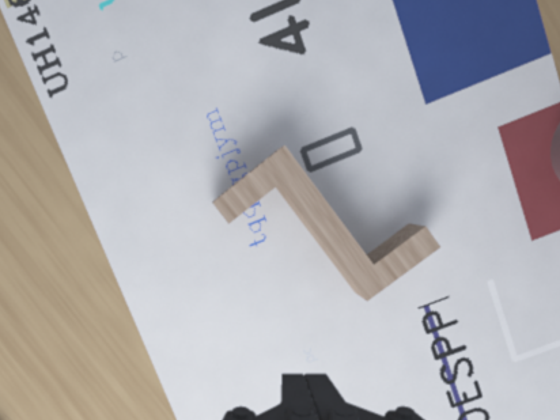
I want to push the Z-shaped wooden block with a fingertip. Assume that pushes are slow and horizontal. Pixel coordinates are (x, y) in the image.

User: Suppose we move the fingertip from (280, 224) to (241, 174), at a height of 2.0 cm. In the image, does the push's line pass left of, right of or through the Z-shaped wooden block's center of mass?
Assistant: Left of it

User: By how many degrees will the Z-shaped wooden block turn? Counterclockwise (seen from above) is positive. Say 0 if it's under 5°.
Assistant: -9
